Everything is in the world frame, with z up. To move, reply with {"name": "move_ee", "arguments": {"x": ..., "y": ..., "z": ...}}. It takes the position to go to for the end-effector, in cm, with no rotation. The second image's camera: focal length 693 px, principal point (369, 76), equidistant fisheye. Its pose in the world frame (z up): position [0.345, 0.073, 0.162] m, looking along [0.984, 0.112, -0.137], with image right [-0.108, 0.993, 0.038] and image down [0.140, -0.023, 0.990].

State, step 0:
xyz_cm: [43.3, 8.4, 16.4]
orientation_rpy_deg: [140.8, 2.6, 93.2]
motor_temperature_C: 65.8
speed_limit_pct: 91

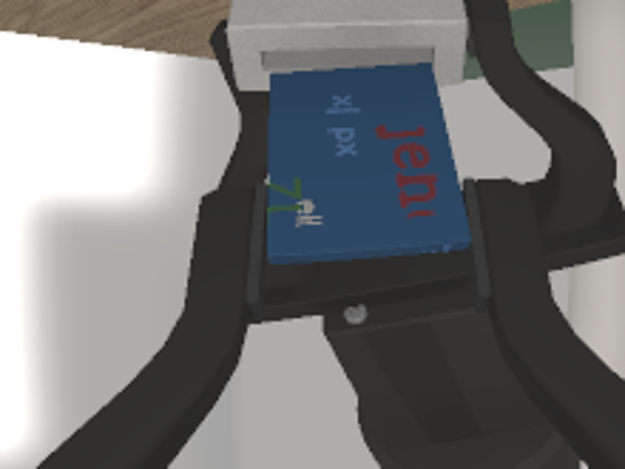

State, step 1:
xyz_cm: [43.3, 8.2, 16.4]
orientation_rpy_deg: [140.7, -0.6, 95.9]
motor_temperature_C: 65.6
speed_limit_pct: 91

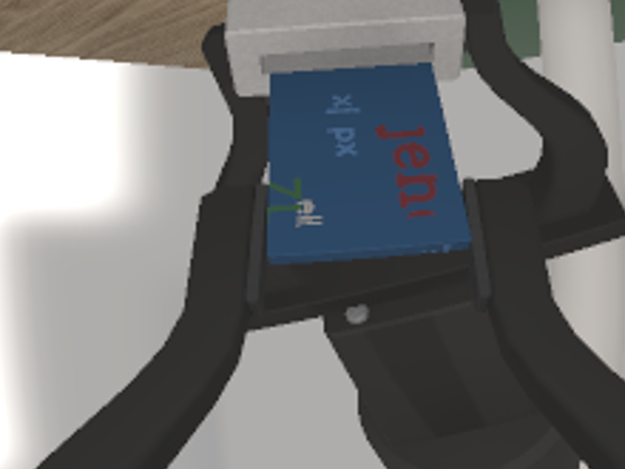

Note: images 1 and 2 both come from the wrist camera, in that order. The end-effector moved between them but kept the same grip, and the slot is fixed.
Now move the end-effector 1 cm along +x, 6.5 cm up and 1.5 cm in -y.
{"name": "move_ee", "arguments": {"x": 44.3, "y": 6.7, "z": 22.9}}
